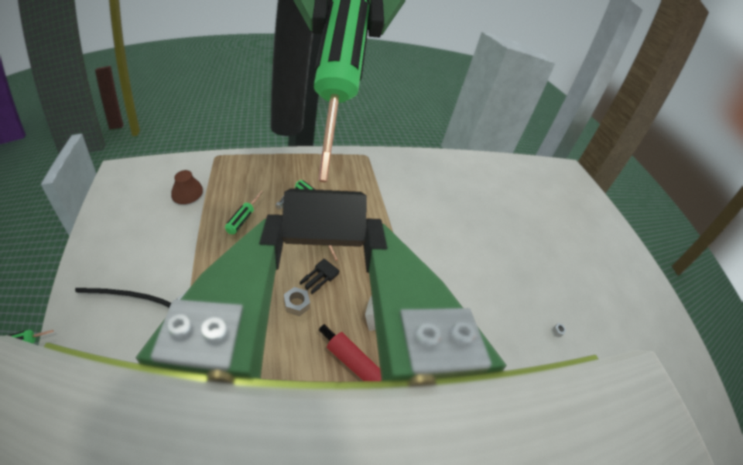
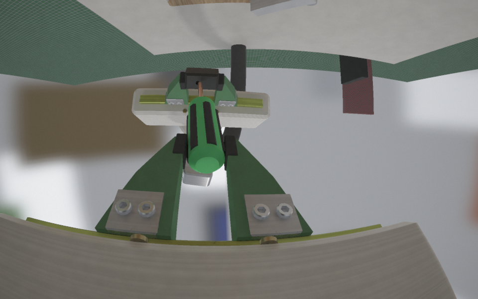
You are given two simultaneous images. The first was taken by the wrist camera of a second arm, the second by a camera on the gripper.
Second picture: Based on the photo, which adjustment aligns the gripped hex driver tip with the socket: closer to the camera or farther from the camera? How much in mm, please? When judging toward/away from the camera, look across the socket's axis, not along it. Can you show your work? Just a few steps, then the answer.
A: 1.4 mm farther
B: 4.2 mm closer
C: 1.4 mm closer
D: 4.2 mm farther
The second picture: tip at (199, 83), socket at (197, 82)
The first picture: tip at (322, 181), socket at (317, 193)
Let g be the gap along the axis, d the offset away from the second picture's camera, and s the offset to the right in the second picture
s ≈ 1.6 mm
In the second picture it looks 0.3 mm out along the axis: 0.36 g + 0.93 d - 0.01 s = 0.3
In the first picture it looks 4.0 mm out along the axis: 0.96 g + 0.29 d + 0.03 s = 4.0
Solving: g = 4.5 mm, d = -1.4 mm
Answer: A
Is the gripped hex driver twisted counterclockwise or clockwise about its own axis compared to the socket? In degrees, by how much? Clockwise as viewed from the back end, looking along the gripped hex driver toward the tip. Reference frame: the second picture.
Can't tell exactly from this view: probably between 55° clockwise and 5° counterclockwise. I'd look again from closer, or from another side.
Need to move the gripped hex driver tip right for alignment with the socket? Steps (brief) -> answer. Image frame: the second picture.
Tip at (199, 83), socket at (197, 82)
Gap along the axis ≈ 4.6 mm
Pushed straight in, it lands at (200, 81)
Its miss has a component of 2.0 px right
Scale that way ≈ 1.31 px/mm
Offset = 2.0 / 1.31 = 1.5 mm
Answer: no
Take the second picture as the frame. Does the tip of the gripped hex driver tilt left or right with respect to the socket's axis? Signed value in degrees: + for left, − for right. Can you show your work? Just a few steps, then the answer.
Tip at (199, 83)
50 mm back along its center line: (202, 121)
If it were straight, that would be at (196, 116)
The difference has a component of 6.6 px right
At about 1.83 px/mm, that's 6.6 / 1.83 = 3.6 mm
Its back end leans asin(3.6 / 50) = 4° that way, so its tip points left
Answer: +4
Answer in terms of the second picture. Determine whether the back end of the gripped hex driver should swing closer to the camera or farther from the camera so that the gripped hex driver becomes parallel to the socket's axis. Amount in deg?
closer, 3°
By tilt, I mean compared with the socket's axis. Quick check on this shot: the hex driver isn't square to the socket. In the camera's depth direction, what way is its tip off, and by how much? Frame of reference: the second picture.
Toward the camera, 3°
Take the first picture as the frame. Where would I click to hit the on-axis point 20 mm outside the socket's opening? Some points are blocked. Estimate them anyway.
(320, 138)
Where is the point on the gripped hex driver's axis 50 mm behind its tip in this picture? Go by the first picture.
(340, 59)
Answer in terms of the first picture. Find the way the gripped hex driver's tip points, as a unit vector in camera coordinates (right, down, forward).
[-0.09, 0.99, -0.14]
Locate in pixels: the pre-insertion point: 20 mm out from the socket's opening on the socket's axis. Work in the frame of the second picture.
(196, 93)
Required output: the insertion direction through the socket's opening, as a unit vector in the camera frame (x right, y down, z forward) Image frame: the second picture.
[-0.12, -0.62, 0.78]
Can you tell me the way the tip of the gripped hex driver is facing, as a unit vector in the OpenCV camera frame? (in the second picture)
[-0.18, -0.67, 0.72]
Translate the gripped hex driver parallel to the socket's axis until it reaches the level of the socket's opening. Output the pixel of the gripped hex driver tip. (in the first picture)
(322, 194)
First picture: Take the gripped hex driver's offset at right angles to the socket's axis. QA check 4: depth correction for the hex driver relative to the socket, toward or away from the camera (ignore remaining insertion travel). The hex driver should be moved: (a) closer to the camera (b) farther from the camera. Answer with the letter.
a
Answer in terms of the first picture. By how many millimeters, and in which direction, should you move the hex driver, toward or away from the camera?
1.3 mm toward the camera
